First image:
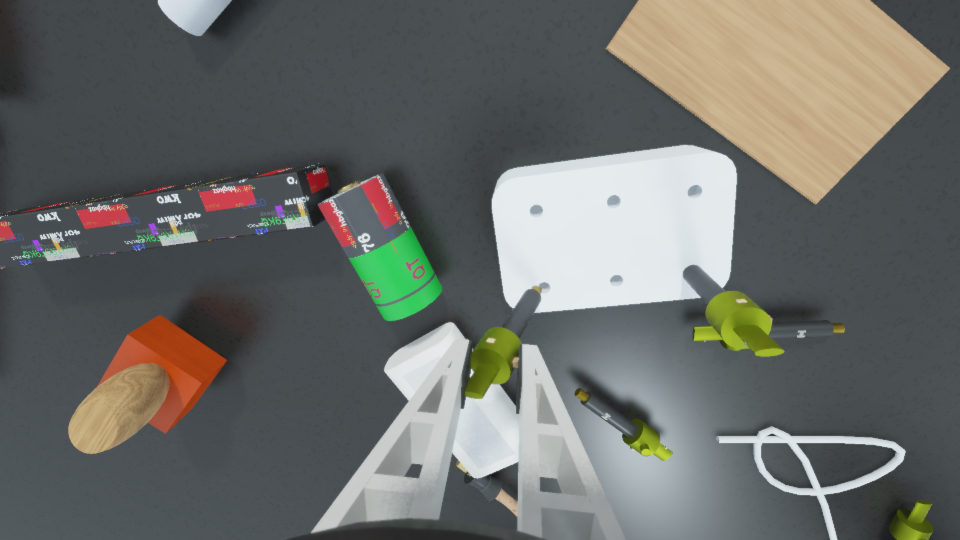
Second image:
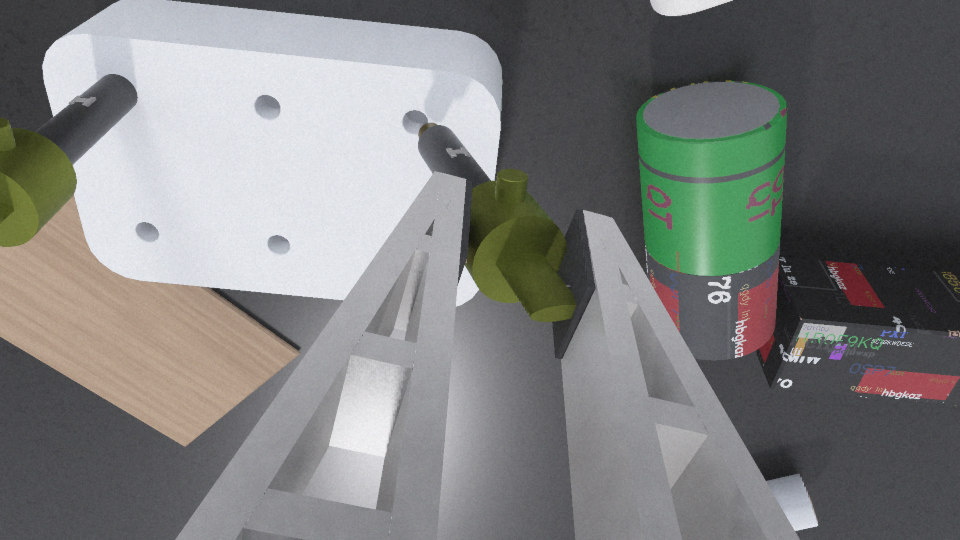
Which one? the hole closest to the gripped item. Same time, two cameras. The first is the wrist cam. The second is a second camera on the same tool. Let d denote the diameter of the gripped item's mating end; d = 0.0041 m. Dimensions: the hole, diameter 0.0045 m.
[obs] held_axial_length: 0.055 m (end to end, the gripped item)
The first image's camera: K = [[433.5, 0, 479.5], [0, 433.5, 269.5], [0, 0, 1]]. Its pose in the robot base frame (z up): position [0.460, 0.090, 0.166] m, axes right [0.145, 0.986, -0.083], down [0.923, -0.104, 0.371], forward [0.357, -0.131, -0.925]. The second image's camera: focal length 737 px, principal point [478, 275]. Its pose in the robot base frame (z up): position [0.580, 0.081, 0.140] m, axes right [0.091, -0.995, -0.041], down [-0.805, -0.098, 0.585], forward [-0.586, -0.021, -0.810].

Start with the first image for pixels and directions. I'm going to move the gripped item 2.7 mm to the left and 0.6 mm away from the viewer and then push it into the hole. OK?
No. That move goes the wrong way. Swing the gripped item's tail end 20 degrees to the right and 5 degrees toward the viewer, pivoting on its leading end. Move the gripped item 2.7 mm to the right and 0.6 mm away from the viewer. Then slide it straight in.
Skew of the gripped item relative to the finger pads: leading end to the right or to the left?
Right
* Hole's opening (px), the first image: [544, 287]
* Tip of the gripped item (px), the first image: [536, 290]
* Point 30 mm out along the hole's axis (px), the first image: [549, 329]
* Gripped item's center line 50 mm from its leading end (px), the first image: [479, 382]
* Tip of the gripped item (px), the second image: [429, 133]
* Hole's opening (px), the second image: [415, 122]
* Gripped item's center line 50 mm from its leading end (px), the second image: [540, 289]
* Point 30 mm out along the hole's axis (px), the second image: [391, 212]
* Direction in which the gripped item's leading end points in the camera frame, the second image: [-0.31, -0.52, 0.80]
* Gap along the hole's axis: 2.5 mm
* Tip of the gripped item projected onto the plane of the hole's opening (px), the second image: [430, 127]
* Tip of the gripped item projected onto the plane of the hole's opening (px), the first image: [536, 287]
